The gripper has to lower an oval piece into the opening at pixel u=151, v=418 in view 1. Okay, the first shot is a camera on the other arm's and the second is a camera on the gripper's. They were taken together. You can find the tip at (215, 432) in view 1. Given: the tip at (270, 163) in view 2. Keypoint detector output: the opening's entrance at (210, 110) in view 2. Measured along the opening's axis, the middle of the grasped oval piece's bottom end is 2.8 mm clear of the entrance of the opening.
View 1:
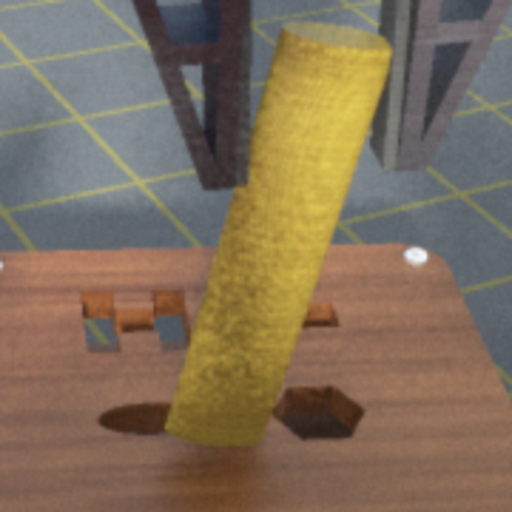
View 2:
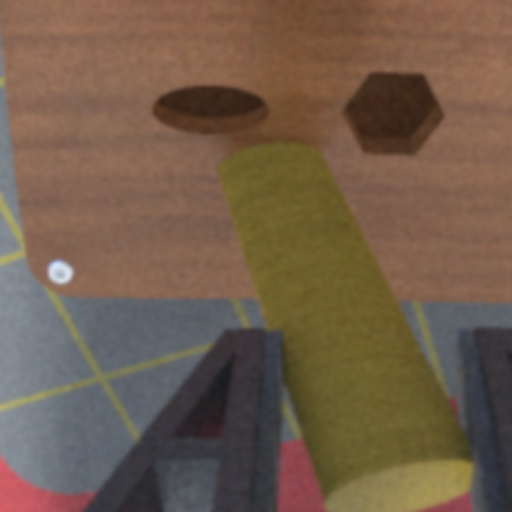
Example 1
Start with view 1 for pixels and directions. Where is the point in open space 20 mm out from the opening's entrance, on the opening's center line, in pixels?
(156, 311)
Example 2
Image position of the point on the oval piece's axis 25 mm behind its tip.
(258, 295)
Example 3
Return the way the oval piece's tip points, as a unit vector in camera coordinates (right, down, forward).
[-0.24, 0.79, 0.56]
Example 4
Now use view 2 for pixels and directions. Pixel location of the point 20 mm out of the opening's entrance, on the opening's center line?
(202, 176)
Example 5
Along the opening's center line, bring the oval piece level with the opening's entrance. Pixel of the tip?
(270, 155)
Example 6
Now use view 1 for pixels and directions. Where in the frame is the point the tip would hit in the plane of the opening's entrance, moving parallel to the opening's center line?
(213, 446)
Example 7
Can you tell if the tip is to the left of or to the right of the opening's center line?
right
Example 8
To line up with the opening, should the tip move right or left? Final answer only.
left
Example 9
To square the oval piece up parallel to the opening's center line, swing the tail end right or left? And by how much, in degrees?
11° left
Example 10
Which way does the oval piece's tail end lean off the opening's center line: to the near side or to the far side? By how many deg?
2° to the far side
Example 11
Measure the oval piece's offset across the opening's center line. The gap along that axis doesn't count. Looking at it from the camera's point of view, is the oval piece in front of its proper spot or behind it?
front
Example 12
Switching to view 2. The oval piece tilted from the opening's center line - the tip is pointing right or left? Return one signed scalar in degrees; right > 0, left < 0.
-11
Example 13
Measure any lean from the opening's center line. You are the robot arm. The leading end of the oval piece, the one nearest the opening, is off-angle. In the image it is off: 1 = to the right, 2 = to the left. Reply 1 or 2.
2
